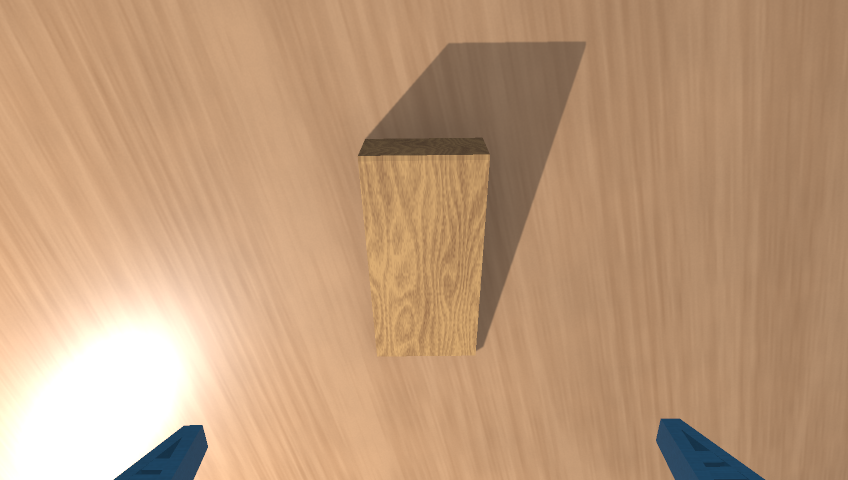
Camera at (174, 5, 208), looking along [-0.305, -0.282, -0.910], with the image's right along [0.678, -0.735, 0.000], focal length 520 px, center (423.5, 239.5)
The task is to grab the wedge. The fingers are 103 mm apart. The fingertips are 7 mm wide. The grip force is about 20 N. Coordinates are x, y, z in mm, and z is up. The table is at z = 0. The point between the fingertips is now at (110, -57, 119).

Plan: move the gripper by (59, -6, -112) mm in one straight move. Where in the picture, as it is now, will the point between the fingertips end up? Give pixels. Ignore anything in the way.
(540, 142)

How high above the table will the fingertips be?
7 mm

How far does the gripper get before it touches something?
About 106 mm
